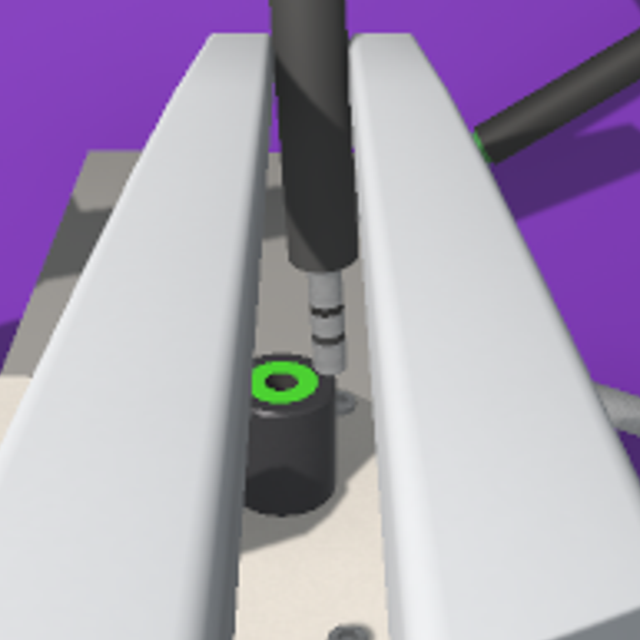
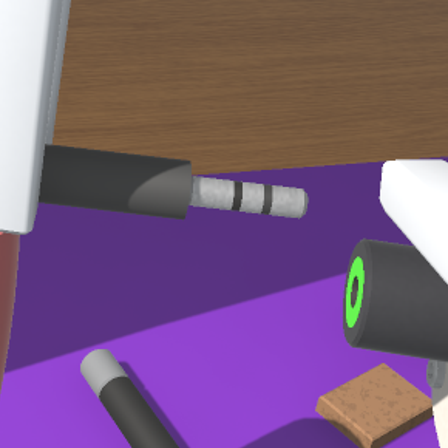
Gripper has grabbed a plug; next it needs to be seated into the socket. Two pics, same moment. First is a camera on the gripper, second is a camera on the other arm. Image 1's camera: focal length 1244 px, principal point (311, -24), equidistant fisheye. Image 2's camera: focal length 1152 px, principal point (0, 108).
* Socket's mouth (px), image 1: (281, 381)
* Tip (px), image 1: (330, 369)
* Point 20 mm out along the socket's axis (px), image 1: (279, 227)
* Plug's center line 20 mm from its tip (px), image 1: (320, 202)
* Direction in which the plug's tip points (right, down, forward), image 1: [0.06, 0.96, 0.28]
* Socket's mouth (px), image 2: (354, 292)
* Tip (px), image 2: (305, 204)
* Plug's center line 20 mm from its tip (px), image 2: (136, 184)
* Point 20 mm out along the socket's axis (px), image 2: (182, 265)
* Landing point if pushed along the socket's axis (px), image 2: (364, 212)
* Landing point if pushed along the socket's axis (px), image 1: (330, 421)
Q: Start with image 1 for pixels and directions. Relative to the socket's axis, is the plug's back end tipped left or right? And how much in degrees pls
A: Left, 3 degrees
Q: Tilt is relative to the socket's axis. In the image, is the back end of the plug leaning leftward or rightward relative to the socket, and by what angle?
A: Leftward, 3°
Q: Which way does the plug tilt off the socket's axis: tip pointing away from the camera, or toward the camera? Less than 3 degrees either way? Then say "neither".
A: neither
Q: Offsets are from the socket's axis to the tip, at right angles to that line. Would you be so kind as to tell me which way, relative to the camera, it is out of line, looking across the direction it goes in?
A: Toward the camera
